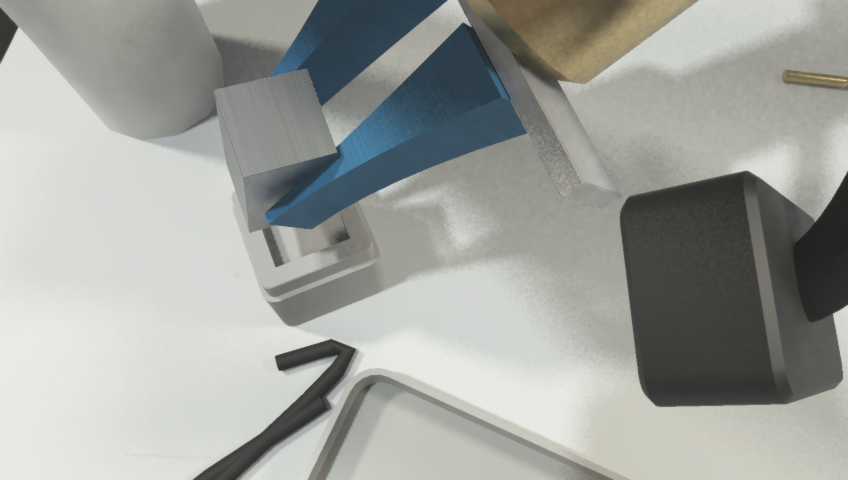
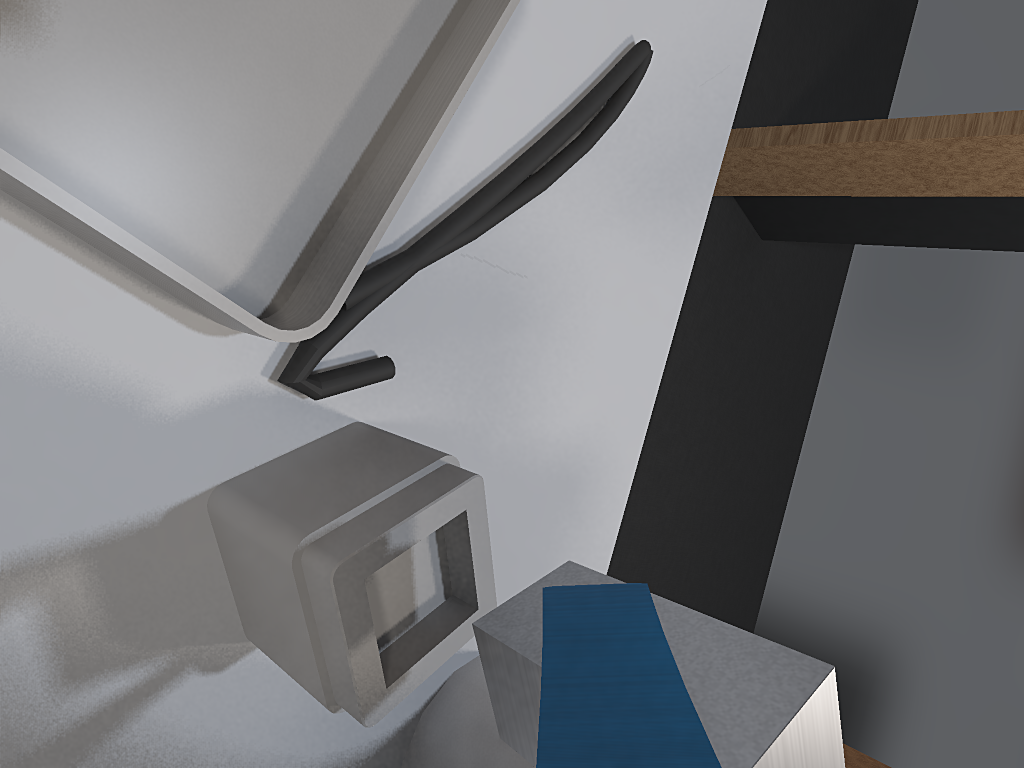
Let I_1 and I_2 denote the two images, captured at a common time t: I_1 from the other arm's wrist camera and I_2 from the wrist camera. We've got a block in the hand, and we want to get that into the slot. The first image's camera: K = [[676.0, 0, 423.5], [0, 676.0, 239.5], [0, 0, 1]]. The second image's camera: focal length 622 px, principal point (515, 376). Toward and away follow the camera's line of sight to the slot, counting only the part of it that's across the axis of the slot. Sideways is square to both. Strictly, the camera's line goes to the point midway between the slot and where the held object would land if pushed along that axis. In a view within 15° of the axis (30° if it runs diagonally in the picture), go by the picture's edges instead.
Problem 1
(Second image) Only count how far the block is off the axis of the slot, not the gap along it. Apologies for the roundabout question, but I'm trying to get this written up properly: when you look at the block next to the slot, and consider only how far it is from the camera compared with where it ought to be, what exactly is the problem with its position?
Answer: It's too far from the camera
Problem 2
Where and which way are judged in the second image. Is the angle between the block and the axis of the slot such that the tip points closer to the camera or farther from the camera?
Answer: farther
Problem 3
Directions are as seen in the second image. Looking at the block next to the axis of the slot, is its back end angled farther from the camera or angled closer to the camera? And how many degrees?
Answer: 14.8° closer
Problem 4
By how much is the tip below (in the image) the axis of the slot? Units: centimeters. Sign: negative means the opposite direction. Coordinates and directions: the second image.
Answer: -0.2
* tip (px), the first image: (274, 187)
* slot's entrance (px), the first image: (300, 219)
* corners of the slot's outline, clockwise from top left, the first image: (251, 200), (323, 173), (350, 238), (275, 267)
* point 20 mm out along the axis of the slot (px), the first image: (289, 196)
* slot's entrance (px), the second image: (427, 596)
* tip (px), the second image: (535, 645)
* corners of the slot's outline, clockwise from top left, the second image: (364, 579), (466, 509), (478, 609), (386, 689)
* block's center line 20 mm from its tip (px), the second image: (610, 690)
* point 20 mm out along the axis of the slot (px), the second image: (495, 636)
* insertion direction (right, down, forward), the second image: [-0.77, -0.18, 0.62]
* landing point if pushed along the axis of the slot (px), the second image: (439, 590)
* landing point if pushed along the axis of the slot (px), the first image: (291, 220)
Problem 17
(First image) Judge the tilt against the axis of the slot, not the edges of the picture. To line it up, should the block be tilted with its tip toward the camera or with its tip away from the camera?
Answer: Tilt it 12.2° with its tip toward the camera.
